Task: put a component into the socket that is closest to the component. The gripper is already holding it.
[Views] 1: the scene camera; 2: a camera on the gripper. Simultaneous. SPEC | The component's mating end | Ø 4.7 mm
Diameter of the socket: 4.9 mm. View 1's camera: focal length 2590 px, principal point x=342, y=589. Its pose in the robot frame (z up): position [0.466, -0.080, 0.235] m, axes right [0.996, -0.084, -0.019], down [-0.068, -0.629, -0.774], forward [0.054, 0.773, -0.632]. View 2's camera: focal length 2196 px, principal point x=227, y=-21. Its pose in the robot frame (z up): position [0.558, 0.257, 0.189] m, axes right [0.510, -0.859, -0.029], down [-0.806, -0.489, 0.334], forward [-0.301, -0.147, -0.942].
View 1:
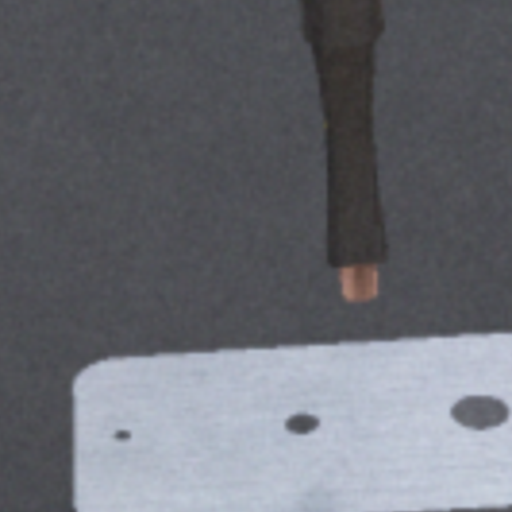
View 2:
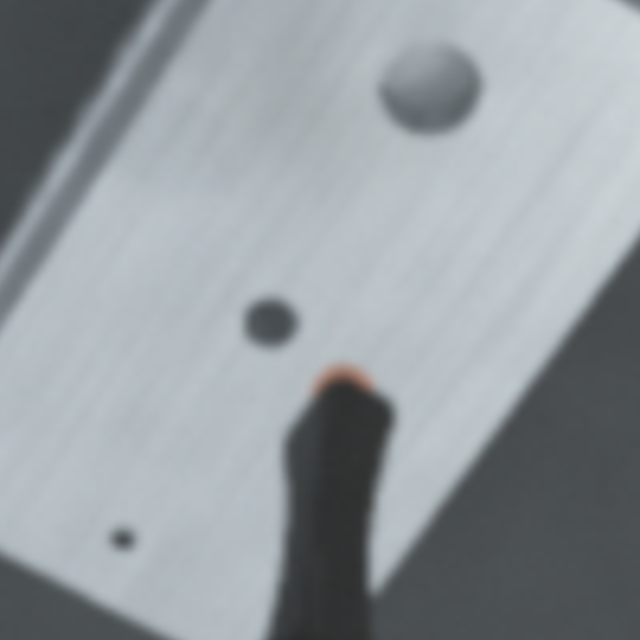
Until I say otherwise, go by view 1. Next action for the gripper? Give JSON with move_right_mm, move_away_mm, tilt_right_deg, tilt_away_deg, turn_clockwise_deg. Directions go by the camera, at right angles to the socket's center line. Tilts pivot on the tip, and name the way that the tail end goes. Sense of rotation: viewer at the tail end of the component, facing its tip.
{"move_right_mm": -8.4, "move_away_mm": 1.0, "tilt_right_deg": 2, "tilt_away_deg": -4, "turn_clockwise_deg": 0}
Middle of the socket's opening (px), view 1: x=302, y=423
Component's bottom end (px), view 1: x=360, y=292
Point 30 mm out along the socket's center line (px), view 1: x=295, y=236
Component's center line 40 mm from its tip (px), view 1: x=340, y=8
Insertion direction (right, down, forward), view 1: [0.02, 0.77, 0.63]
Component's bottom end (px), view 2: x=343, y=389
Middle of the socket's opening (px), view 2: x=270, y=323
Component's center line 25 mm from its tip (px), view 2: x=321, y=590
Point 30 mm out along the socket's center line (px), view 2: x=266, y=526
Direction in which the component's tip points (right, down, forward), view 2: [0.11, -0.33, 0.94]
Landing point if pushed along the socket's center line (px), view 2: x=338, y=256
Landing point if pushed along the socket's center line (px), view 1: x=362, y=426
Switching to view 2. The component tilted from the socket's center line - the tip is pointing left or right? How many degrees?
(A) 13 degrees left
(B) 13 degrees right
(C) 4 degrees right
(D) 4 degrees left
C
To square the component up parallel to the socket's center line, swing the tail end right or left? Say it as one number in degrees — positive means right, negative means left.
4
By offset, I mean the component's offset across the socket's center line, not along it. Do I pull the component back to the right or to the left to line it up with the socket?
left
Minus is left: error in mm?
6 mm
